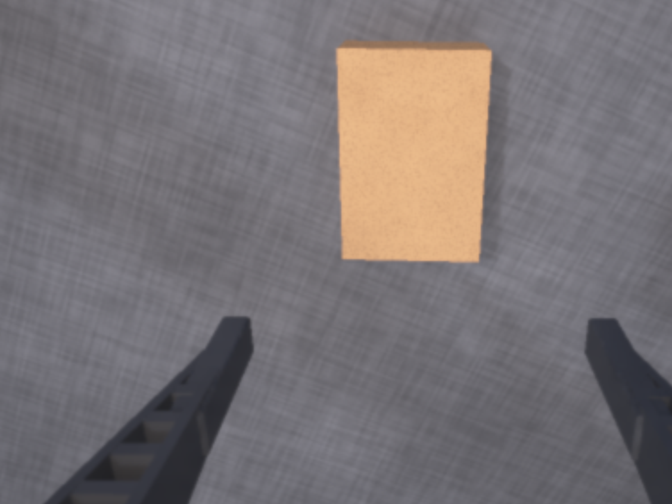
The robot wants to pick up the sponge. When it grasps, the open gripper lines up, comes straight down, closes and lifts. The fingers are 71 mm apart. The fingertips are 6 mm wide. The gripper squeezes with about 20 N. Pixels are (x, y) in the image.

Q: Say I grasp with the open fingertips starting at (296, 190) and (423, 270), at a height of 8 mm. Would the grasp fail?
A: Yes.
